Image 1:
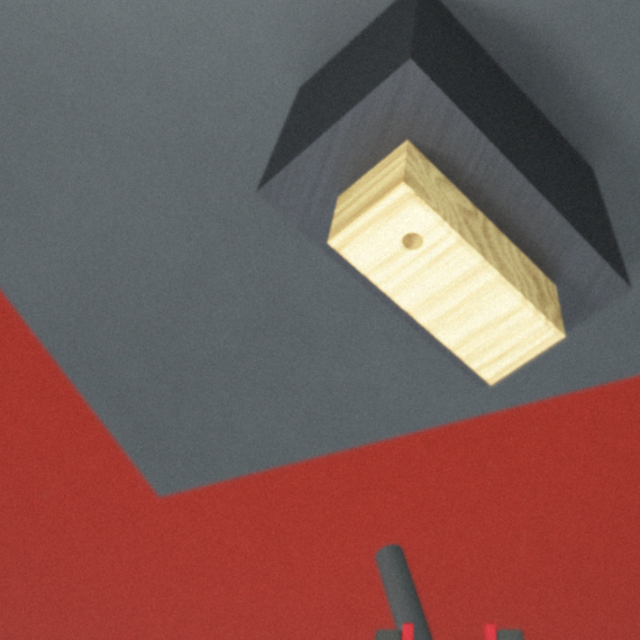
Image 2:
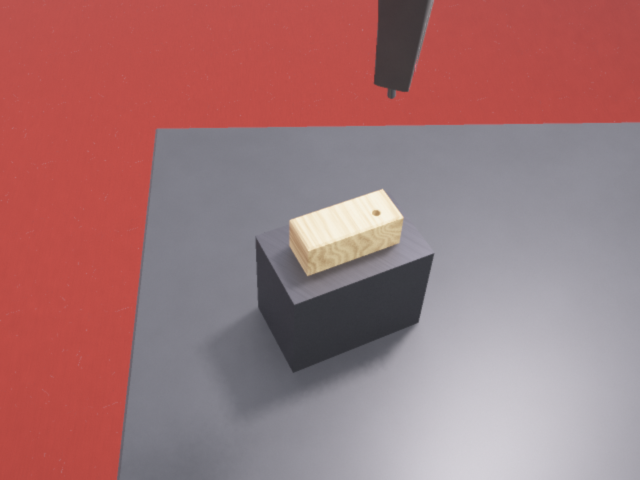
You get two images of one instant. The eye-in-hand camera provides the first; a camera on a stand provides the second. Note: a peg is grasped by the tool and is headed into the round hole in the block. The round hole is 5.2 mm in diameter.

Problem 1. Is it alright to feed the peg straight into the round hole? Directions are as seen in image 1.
Not yet. Tilt the peg's tail end 19° to the left, pivoting on its tip. Then slide it straight in.
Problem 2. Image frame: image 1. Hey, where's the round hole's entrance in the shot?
(412, 242)
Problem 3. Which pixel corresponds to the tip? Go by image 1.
(389, 554)
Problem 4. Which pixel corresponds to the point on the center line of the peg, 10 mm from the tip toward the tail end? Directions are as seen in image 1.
(407, 611)
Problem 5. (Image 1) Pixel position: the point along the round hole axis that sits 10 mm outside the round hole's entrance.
(410, 265)
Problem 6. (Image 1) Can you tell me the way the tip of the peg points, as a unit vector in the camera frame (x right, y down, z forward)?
[-0.32, -0.48, 0.82]
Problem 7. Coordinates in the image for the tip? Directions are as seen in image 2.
(391, 95)
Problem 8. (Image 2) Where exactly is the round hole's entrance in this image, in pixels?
(376, 212)
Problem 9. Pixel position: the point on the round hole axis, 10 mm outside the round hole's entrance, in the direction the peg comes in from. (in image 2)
(377, 200)
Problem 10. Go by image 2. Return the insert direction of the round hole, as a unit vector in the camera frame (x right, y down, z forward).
[-0.04, 0.65, 0.76]
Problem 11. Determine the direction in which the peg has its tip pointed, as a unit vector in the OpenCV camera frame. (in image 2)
[0.06, 0.38, 0.92]
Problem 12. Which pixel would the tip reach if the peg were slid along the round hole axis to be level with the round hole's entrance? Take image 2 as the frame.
(376, 212)
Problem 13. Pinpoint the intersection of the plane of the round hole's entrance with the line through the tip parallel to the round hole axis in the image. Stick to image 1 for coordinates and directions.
(411, 243)
